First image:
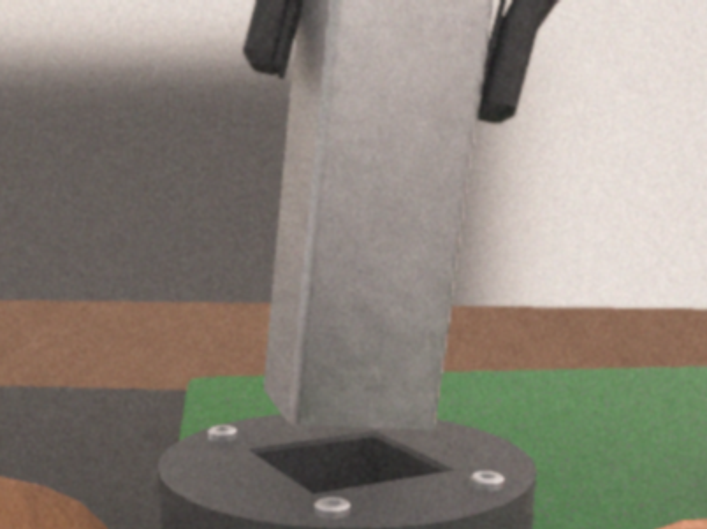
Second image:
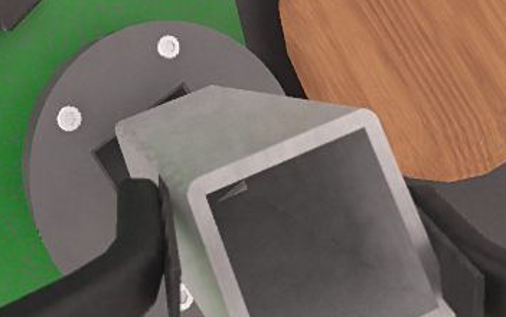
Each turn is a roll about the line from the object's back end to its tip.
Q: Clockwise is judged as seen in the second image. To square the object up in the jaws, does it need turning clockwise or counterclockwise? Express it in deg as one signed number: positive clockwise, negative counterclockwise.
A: +21
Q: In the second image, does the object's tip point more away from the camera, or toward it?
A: Away
